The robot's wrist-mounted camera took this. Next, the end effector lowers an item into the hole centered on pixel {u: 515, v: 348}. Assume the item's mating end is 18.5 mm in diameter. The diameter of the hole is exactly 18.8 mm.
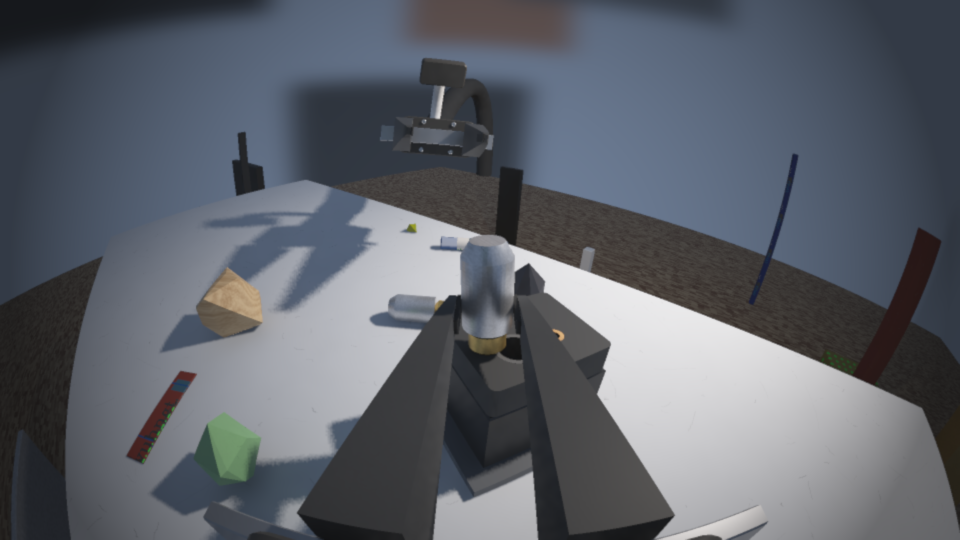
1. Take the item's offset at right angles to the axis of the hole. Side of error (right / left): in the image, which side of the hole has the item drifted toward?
Left

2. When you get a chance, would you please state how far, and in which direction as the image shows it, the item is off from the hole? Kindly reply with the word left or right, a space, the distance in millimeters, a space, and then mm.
left 14.3 mm

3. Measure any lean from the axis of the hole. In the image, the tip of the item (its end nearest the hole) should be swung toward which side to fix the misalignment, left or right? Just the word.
left

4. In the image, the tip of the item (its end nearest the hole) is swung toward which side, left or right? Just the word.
right

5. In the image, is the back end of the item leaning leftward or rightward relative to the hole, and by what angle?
Leftward, 4.1°

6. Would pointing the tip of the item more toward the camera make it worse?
Yes

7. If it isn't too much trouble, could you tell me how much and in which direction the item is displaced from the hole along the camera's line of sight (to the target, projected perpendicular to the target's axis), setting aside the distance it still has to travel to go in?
3.0 mm toward the camera

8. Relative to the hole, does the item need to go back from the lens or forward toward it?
Back from the lens, 3.0 mm.
